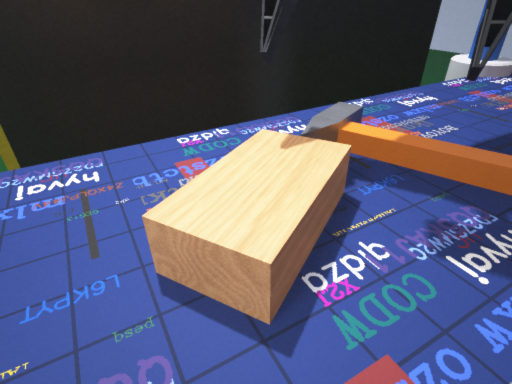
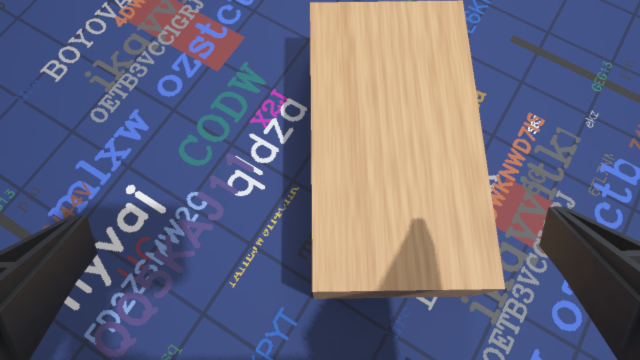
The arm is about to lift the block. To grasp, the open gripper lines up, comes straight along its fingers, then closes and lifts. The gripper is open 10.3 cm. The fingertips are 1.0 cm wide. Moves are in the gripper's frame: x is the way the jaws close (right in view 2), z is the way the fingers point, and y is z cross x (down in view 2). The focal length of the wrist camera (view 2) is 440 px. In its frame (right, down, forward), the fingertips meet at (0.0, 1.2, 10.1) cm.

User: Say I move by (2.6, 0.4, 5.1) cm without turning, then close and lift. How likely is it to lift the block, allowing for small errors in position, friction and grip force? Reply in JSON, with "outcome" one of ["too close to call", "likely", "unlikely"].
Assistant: {"outcome": "unlikely"}

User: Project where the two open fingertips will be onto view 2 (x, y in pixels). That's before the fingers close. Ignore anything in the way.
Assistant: (242, 158) and (547, 153)

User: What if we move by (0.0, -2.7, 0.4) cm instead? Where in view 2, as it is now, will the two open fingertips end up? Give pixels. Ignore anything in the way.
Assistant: (70, 114) and (561, 106)
